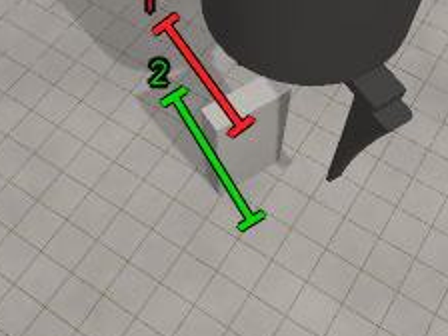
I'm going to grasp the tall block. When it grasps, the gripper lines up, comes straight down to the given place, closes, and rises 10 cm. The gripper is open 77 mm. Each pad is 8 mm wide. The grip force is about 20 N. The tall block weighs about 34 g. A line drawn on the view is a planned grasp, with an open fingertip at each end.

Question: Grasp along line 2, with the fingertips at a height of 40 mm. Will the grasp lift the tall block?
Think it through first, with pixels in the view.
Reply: Open fingertips: (174, 96) and (251, 220)
Way in: clear.
The fingers overlap it by 33 mm from their tips.
Width at the pads: 12 mm
Once gripped, the pads press on it head-on.
Weight: about 34 g
Center of mass: (244, 137), 19 mm horizontally from the middle of where it's gripped
The pads can hold that.
Answer: Yes
